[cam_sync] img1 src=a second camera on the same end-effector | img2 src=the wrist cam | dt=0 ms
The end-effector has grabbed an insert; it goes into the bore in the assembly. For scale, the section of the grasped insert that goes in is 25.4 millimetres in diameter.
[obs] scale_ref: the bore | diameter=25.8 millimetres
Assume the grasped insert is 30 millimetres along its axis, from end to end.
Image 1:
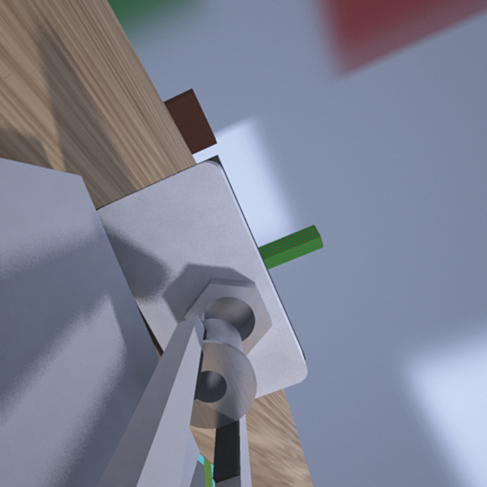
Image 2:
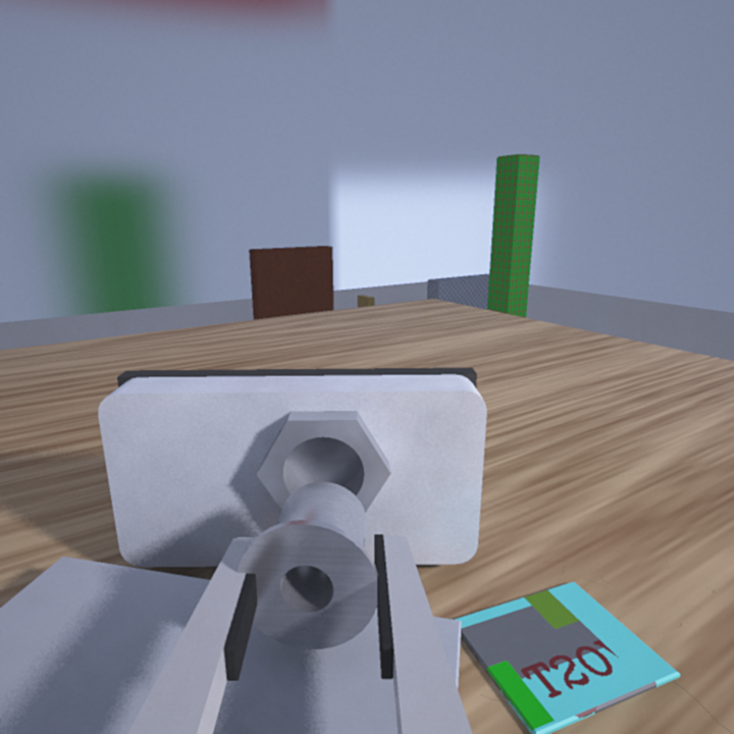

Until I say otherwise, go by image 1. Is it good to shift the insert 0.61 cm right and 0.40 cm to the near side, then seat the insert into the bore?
Not yet. Tilt the insert's tail end 5.2 degrees to the far side, pivoting on its leading end. Then make that move, and guide it straight in.
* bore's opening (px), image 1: (228, 321)
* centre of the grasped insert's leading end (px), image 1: (213, 345)
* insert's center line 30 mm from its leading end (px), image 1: (209, 386)
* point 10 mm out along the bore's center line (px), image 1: (228, 332)
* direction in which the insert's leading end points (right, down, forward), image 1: [-0.01, -0.19, 0.98]
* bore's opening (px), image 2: (323, 474)
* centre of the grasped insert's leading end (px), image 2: (323, 521)
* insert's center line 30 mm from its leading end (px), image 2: (307, 588)
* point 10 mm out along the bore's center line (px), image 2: (322, 490)
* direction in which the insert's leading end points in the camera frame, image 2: [0.07, -0.24, 0.97]
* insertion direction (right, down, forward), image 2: [-0.01, -0.28, 0.96]
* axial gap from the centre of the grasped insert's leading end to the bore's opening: 1.51 cm
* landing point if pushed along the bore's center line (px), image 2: (326, 494)
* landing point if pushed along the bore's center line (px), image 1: (215, 327)
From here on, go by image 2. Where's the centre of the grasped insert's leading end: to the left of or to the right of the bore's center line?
right
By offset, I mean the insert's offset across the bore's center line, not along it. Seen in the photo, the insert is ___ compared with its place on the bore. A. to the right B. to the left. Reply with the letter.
A
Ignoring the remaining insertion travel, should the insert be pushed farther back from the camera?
No.
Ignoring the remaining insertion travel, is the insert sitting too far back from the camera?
Yes.
